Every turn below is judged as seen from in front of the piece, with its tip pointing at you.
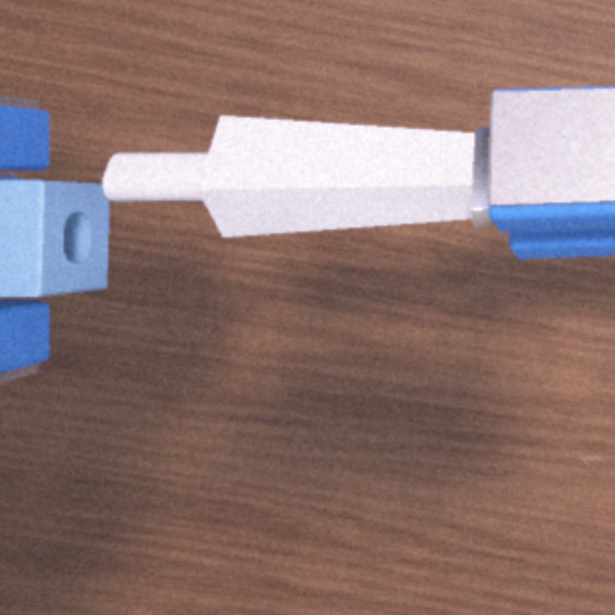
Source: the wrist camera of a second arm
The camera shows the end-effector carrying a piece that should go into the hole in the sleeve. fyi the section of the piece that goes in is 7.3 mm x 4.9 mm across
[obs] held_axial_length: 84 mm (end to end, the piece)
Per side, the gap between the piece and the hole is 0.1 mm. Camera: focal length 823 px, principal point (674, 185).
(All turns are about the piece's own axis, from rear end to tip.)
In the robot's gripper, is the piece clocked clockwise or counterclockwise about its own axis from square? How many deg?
20° counterclockwise

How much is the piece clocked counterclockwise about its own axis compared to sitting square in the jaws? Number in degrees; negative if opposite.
+20

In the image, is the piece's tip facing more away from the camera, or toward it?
away
